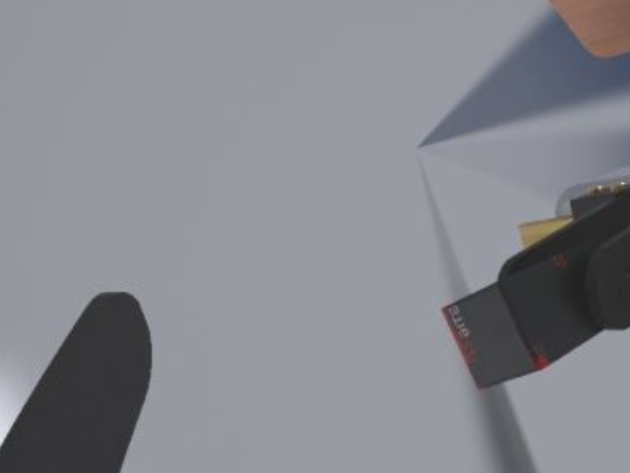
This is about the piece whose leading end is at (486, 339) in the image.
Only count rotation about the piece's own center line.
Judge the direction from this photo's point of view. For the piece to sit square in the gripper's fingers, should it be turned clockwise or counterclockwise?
Clockwise
